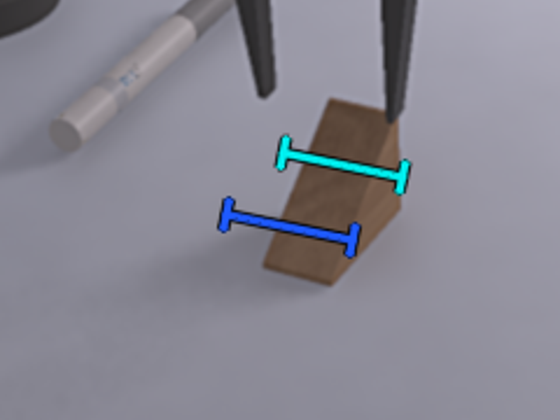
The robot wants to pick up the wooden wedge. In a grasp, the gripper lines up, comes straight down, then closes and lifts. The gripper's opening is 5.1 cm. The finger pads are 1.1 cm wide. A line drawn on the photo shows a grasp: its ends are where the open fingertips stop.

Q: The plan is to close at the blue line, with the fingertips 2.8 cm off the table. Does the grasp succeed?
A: No
